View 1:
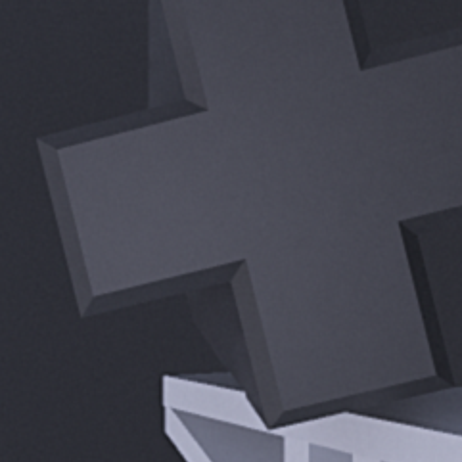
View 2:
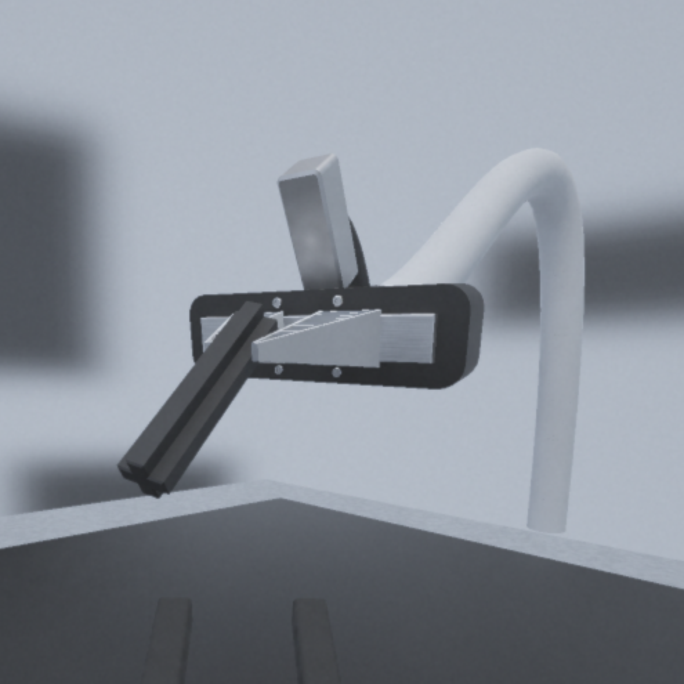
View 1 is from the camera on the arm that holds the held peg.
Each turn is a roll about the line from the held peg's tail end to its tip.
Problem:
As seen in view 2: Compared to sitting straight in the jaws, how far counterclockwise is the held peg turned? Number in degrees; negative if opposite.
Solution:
-13.5

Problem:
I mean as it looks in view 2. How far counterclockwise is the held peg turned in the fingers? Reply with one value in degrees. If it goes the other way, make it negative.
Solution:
-13.5

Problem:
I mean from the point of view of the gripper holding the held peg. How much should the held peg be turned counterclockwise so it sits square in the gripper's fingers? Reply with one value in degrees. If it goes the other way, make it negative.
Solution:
-13.5

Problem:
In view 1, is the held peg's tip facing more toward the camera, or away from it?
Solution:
Away

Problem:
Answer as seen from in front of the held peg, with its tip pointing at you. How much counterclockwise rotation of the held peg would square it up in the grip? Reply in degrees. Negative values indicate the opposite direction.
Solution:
13.5
